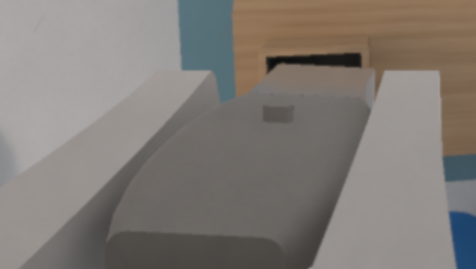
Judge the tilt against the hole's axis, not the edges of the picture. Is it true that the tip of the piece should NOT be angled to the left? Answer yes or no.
no

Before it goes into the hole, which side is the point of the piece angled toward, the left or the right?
It's angled toward the right.

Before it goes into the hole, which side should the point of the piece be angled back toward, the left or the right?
It should be angled back toward the left.

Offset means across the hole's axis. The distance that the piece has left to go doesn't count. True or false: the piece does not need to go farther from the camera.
False

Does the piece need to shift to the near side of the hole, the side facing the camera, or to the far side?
far

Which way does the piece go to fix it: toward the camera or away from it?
Away from the camera, 3 mm.

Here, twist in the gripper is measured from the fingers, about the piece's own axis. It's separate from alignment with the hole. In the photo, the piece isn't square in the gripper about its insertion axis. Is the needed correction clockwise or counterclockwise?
Counterclockwise

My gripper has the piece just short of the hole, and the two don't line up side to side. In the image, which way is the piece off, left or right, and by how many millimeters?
Right, 2 mm

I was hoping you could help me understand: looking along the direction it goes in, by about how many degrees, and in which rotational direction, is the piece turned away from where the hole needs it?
3° clockwise

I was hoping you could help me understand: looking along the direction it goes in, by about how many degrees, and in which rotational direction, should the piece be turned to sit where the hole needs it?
3° counterclockwise

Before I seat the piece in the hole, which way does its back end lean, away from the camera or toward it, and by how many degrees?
Away from the camera, by 3 degrees.

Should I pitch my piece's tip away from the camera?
Yes.

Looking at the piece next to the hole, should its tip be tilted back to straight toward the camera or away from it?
Its tip should be tilted back away from the camera.
